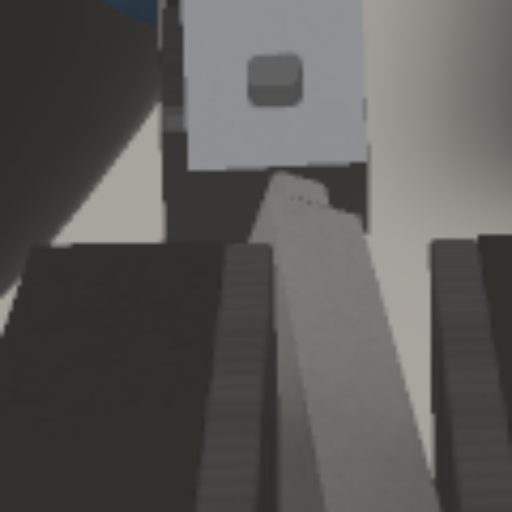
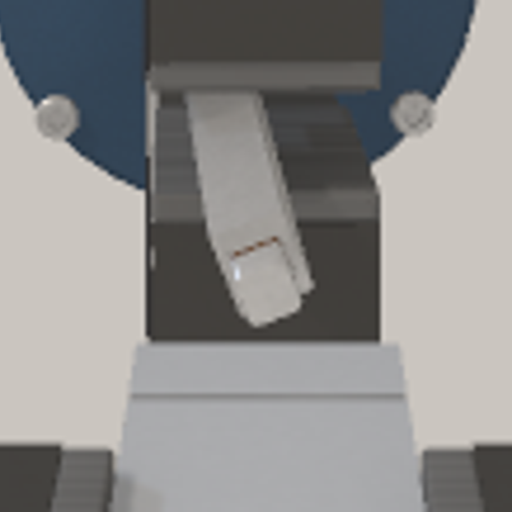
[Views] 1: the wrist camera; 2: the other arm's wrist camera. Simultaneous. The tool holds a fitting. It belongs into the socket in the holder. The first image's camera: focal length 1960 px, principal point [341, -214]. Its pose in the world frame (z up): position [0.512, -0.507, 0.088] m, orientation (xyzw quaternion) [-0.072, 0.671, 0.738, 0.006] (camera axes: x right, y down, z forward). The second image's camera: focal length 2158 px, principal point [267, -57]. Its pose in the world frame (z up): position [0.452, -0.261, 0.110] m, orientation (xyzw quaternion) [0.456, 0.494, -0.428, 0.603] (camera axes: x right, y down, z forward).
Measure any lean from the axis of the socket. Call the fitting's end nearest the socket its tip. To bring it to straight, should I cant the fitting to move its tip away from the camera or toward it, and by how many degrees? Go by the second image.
Tip toward the camera, 2.2°
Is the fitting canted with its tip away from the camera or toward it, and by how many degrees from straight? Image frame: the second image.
Tip away from the camera, 2.2°
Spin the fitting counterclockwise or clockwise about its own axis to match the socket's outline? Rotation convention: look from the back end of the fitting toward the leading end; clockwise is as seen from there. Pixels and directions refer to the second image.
counterclockwise
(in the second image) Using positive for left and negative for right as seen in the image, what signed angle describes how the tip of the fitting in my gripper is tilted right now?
-5.1°
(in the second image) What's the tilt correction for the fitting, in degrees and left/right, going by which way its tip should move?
5.1° left
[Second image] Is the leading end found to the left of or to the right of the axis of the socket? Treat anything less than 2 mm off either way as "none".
none
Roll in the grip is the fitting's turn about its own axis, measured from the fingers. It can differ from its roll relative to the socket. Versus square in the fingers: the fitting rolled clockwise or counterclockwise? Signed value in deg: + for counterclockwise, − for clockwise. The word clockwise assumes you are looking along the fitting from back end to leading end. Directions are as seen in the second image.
-21.1
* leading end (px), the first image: [291, 201]
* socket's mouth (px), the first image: [275, 81]
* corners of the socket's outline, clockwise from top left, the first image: [247, 56], [301, 53], [303, 105], [248, 108]
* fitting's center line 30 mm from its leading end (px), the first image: [351, 487]
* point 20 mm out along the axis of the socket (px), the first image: [289, 178]
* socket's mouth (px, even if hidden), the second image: [267, 467]
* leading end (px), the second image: [268, 295]
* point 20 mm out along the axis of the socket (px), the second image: [267, 319]
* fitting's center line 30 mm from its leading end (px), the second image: [233, 135]
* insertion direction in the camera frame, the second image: [0.00, 0.21, -0.98]
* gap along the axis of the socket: 24.2 mm
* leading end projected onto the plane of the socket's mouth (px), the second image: [268, 468]
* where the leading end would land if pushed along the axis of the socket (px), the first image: [274, 80]
